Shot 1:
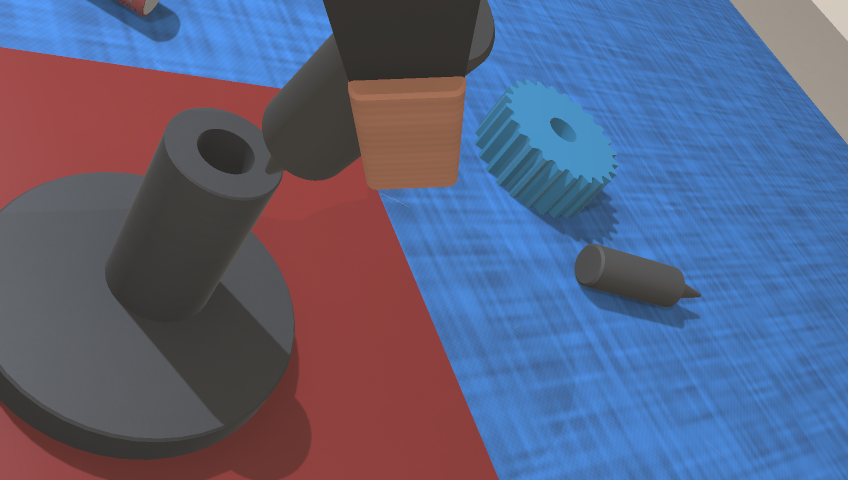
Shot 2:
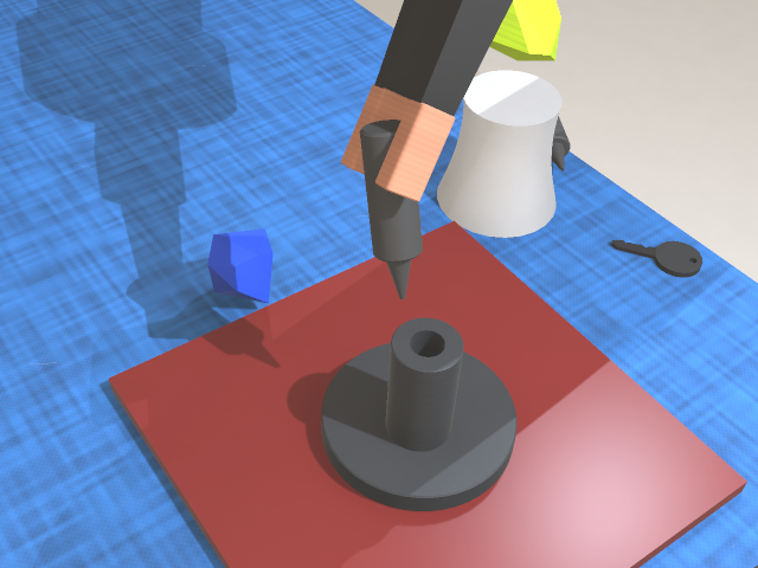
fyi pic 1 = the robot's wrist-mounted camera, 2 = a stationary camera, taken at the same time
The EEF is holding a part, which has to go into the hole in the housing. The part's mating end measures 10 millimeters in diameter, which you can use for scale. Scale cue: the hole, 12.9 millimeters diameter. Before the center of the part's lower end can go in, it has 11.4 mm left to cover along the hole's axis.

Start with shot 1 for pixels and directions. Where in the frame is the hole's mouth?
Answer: (226, 151)
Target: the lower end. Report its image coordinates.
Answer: (269, 170)
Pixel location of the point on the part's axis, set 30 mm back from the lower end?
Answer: (336, 109)
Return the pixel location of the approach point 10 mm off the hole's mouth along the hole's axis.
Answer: (243, 119)
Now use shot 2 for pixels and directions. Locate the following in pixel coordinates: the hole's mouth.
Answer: (427, 343)
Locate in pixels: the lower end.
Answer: (402, 298)
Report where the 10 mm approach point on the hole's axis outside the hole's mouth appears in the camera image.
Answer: (429, 324)
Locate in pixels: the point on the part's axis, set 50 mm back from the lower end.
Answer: (389, 166)
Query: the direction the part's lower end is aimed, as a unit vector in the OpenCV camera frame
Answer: [0.10, 0.90, 0.42]
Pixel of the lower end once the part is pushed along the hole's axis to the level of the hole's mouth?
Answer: (400, 319)
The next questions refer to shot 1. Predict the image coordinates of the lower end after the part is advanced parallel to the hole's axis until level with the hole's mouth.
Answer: (248, 205)
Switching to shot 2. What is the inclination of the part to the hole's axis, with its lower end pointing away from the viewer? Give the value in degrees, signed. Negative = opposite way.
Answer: -19
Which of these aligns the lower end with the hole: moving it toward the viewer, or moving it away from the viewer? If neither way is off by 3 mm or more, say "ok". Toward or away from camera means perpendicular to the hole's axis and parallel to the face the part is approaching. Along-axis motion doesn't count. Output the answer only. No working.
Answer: Toward
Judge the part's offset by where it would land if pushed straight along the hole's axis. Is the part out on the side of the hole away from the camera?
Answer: Yes
